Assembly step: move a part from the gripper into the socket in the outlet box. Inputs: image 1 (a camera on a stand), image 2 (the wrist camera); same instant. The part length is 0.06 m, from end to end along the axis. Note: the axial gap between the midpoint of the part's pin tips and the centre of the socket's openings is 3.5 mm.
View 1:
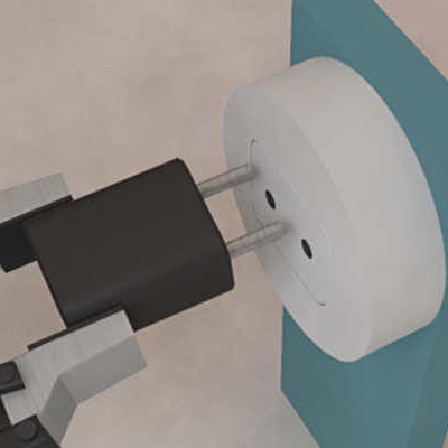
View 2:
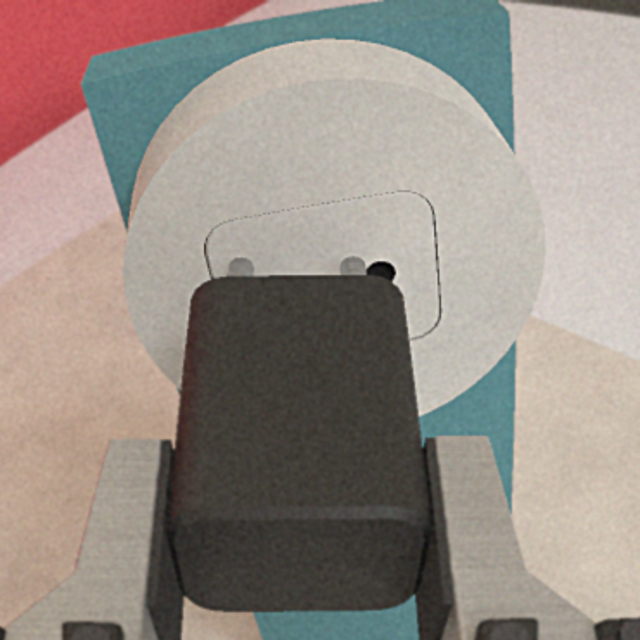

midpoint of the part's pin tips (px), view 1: (267, 198)
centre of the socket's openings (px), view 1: (288, 223)
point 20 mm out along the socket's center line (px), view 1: (221, 253)
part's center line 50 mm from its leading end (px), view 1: (87, 274)
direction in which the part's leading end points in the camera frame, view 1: [0.90, -0.41, 0.13]
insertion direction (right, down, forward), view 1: [0.86, -0.42, 0.28]
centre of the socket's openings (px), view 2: (327, 282)
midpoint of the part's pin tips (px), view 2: (296, 264)
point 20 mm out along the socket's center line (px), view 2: (341, 350)
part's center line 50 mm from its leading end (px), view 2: (298, 505)
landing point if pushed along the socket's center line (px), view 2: (295, 253)
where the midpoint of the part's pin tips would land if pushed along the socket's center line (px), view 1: (279, 193)
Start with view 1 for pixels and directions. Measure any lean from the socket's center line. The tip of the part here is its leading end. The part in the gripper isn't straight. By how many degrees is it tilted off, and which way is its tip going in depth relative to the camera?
9°, tip toward the camera
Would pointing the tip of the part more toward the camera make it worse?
Yes
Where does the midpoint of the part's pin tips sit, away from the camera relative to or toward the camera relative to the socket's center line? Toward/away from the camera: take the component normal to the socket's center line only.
toward
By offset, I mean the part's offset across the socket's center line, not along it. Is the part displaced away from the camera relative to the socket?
No
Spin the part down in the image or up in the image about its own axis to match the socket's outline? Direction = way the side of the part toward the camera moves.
up
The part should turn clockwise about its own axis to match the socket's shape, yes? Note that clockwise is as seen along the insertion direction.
no
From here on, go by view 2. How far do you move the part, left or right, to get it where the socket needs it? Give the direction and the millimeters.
5 mm right
